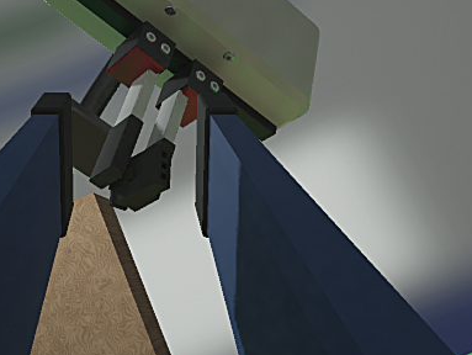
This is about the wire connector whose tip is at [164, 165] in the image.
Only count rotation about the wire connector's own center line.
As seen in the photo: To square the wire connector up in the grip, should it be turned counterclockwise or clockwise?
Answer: clockwise
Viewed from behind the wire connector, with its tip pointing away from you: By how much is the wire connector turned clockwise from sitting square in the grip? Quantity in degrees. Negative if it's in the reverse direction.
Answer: 17.1
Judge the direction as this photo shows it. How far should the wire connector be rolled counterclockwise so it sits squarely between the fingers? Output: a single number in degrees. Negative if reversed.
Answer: -17.1
